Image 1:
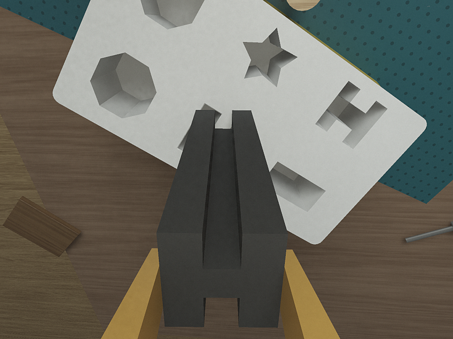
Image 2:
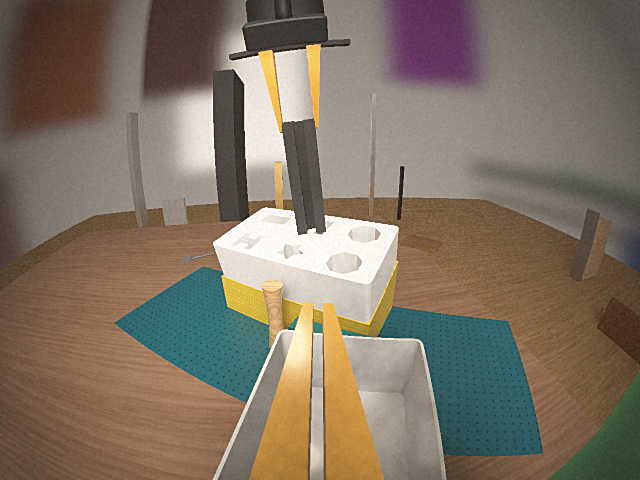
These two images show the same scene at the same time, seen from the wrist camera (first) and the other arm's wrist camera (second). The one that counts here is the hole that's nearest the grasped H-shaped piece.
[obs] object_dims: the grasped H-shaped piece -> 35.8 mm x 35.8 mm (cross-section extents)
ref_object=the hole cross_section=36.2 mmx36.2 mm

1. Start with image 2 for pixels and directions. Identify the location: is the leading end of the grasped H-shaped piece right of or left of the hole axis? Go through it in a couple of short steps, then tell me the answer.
Leading end at (311, 226), hole at (316, 225)
Gap along the axis ≈ 1.3 mm
Pushed straight in, it lands at (311, 227)
Its miss has a component of 4.8 px left
Scale that way ≈ 0.76 px/mm
Offset = 4.8 / 0.76 = 6.3 mm
Answer: Left

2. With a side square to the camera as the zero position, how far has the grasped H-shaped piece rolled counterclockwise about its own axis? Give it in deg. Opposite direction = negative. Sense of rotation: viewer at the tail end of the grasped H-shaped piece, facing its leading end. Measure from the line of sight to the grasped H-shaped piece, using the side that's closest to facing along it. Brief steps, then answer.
Across its leading end, its midline runs from (297, 228) to (325, 225)
Square to the camera, that would run from (297, 228) to (324, 225)
So it's rolled about 1° clockwise
Answer: -1

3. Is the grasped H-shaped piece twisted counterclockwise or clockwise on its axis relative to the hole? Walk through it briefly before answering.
Across its leading end, its midline runs from (297, 228) to (325, 225)
Matched to the hole, that would run from (299, 224) to (323, 228)
So it's rolled about 32° counterclockwise
Answer: Counterclockwise

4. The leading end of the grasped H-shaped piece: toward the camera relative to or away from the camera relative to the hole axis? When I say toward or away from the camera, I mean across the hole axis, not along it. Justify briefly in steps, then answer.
Image 2: leading end at (311, 226), hole at (316, 225)
Image 1: leading end at (223, 136), hole at (213, 140)
Let g be the gap along the axis, d the offset away from image 2's camera, and s the offset to the right in image 2
s ≈ -6.3 mm
In image 2 it looks -0.4 mm out along the axis: 0.89 g + 0.46 d = -0.4
In image 1 it looks -3.3 mm out along the axis: 0.33 g + 0.94 d + 0.09 s = -3.3
Solving: g = 1.3 mm, d = -3.4 mm
Answer: Toward

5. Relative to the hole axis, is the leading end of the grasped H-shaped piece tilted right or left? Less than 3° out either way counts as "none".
none

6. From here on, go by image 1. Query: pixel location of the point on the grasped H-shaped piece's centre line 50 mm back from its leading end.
(222, 166)

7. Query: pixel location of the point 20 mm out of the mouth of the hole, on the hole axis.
(213, 151)

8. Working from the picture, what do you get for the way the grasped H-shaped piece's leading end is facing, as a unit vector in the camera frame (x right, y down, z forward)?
[0.00, -0.41, 0.91]

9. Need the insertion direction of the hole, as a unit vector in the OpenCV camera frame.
[0.00, -0.41, 0.91]

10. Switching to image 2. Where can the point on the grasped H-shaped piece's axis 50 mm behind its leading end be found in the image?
(306, 191)

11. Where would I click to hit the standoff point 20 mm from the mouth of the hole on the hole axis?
(314, 212)

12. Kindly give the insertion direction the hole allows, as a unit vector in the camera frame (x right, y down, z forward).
[0.10, 0.85, 0.51]

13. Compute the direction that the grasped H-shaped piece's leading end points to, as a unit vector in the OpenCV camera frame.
[0.10, 0.85, 0.51]

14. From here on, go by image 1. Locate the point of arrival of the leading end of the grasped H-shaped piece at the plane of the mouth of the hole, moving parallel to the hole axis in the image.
(223, 135)

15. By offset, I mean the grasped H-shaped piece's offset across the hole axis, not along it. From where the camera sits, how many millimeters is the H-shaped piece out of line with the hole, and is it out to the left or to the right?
6.1 mm, to the right

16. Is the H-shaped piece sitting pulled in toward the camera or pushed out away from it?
Pulled in toward the camera, 3.8 mm.

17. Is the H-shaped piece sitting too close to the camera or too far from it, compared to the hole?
Too close
